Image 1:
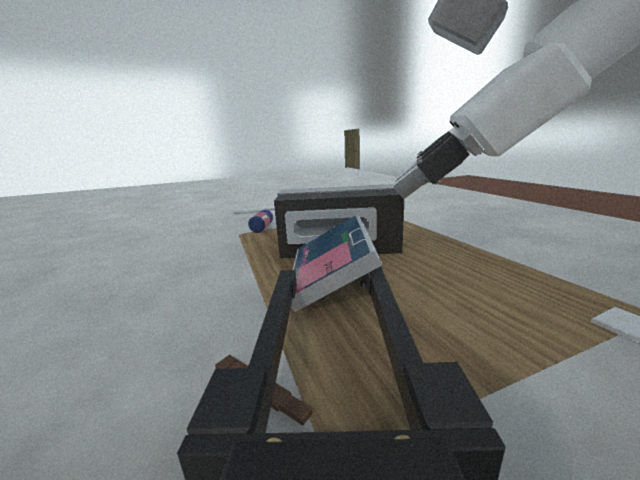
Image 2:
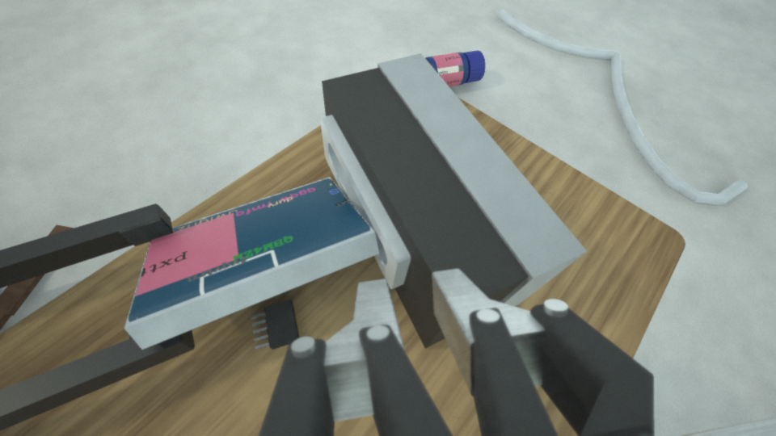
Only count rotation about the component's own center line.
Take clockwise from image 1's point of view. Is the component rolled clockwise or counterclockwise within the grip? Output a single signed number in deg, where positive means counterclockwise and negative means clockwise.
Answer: 29
